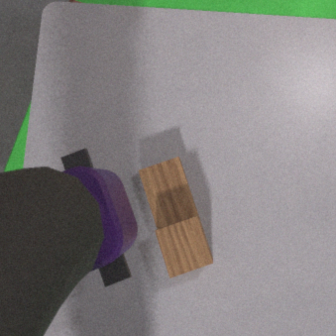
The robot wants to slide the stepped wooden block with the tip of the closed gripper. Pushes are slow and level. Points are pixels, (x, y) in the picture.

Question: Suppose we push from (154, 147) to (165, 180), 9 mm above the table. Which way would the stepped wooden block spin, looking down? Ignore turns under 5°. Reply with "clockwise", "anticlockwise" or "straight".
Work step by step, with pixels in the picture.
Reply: In the picture, it goes mostly down.
The center of mass is at (178, 223).
The push's line passes through the center of mass.
Pushing down, through the center of mass, slides it with almost no turn.
Answer: straight
